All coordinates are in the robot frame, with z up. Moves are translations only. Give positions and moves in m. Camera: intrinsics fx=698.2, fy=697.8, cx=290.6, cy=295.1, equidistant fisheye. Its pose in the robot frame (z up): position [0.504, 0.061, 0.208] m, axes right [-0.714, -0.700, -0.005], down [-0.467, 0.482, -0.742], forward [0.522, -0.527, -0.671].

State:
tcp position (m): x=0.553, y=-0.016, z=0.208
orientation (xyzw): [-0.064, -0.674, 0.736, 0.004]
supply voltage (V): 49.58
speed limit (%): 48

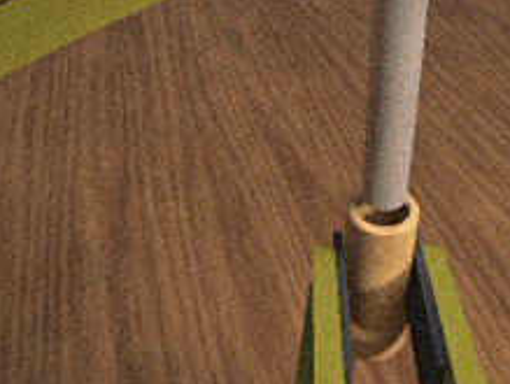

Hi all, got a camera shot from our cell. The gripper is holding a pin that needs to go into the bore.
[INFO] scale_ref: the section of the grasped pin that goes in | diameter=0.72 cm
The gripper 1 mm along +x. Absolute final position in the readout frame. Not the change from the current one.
x=0.554, y=-0.016, z=0.208
